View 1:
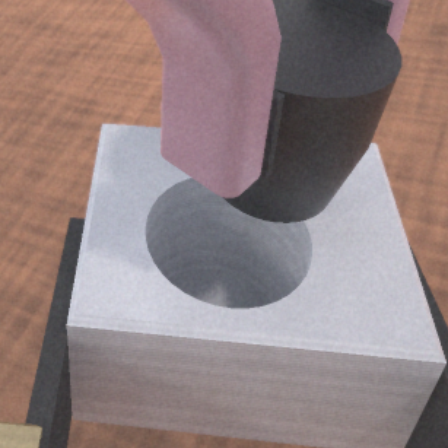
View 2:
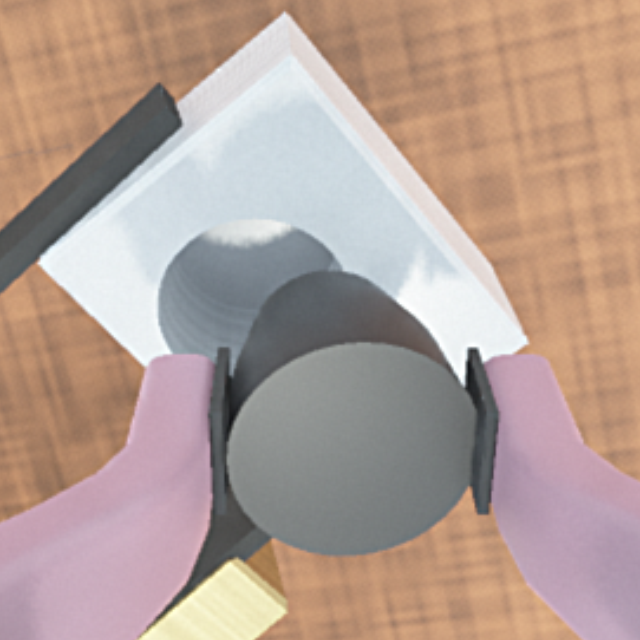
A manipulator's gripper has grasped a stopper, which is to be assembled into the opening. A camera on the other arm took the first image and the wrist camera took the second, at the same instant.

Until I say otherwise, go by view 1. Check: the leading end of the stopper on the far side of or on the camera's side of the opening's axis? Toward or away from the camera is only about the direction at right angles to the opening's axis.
far side
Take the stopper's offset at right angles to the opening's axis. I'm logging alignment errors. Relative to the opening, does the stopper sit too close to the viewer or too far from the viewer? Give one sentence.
It sits too far from the viewer.
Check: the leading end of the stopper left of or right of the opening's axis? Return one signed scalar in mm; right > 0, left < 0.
5
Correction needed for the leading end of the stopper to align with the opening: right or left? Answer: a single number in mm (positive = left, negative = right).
5
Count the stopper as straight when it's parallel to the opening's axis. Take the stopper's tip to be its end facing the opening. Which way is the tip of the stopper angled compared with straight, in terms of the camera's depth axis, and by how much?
Toward the camera, 3°
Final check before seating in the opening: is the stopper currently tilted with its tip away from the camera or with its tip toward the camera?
It is tilted with its tip 3° toward the camera.
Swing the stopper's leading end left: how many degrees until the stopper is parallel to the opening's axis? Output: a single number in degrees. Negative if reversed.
-1
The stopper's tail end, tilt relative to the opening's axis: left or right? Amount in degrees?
right, 1°
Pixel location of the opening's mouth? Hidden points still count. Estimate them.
[227, 234]
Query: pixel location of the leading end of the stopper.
[270, 177]
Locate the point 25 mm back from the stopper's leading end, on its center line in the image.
[299, 44]
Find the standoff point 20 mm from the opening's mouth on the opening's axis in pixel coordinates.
[241, 140]
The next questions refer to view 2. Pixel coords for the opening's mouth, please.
[255, 310]
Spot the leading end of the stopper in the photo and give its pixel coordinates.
[326, 338]
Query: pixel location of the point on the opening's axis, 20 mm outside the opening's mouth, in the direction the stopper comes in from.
[254, 389]
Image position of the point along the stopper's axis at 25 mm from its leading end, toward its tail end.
[354, 450]
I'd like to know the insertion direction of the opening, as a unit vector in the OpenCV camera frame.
[-0.04, -0.44, 0.90]
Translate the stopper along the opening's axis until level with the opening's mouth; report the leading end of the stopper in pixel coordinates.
[323, 314]
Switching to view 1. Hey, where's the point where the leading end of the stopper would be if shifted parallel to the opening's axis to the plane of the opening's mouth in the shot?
[264, 206]
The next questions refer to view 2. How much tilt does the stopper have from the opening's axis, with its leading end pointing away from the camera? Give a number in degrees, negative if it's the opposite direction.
0
